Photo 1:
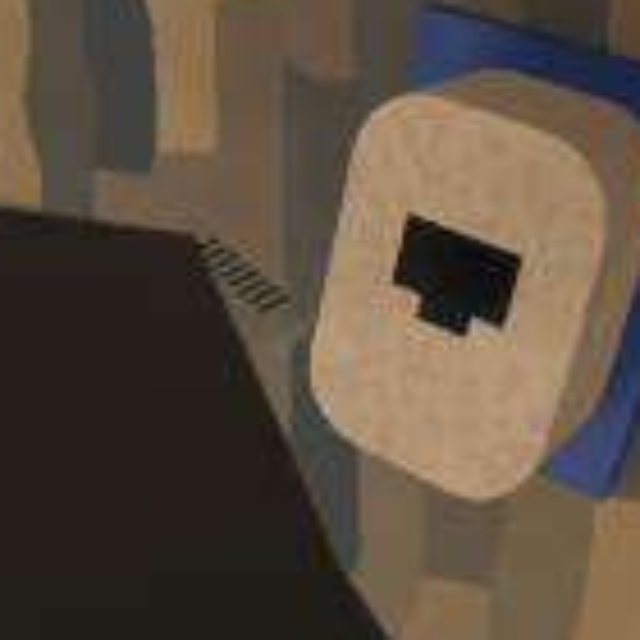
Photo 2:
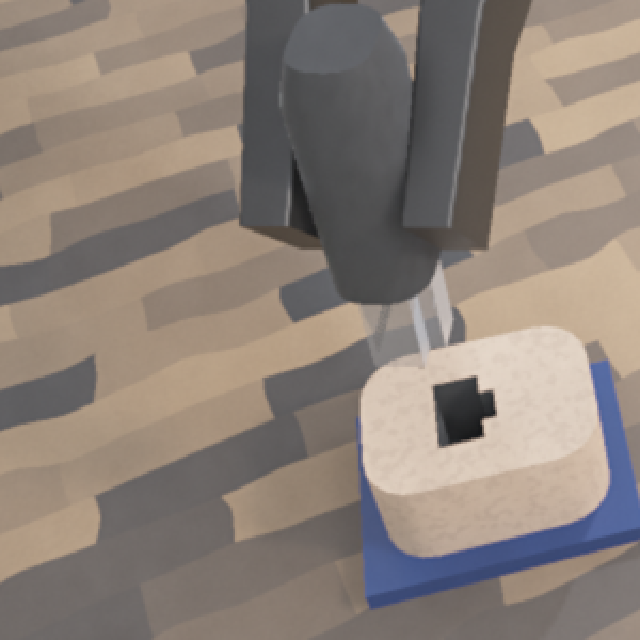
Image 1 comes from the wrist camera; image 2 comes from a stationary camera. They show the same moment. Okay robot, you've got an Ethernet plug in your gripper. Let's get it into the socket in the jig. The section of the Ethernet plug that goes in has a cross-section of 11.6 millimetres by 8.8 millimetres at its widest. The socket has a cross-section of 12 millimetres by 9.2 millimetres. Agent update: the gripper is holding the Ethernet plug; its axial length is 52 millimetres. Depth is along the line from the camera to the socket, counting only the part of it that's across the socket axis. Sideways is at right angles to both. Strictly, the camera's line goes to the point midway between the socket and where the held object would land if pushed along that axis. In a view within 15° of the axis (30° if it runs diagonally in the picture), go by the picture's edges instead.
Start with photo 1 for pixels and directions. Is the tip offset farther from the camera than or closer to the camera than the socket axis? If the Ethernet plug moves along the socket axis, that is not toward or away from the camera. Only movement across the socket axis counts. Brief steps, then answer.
Photo 1: tip at (239, 300), socket at (455, 270)
Photo 2: tip at (409, 334), socket at (458, 411)
Let g be the gap along the axis, d the offset away from photo 1's camera, and s the offset downward in photo 1
s ≈ -6.2 mm
In photo 1 it looks 15.1 mm out along the axis: 0.49 g + 0.87 d + 0.05 s = 15.1
In photo 2 it looks 11.9 mm out along the axis: 0.62 g - 0.62 d + 0.48 s = 11.9
Solving: g = 26.7 mm, d = 2.7 mm
So: farther
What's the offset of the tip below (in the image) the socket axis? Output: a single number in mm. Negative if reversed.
-6.2
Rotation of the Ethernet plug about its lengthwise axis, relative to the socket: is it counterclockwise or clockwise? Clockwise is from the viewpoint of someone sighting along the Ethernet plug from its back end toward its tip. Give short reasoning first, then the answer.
Across its tip, its midline runs from (184, 255) to (296, 347)
Matched to the socket, that would run from (179, 272) to (302, 329)
So it's rolled about 16° clockwise
So: clockwise
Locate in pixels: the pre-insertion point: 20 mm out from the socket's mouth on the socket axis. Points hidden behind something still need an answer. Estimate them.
(344, 337)
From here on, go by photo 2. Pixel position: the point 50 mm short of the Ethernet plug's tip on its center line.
(336, 49)
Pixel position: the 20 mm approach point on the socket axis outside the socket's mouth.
(433, 326)
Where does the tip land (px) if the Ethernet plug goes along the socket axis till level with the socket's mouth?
(444, 448)
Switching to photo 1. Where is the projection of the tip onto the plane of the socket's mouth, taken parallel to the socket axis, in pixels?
(403, 221)
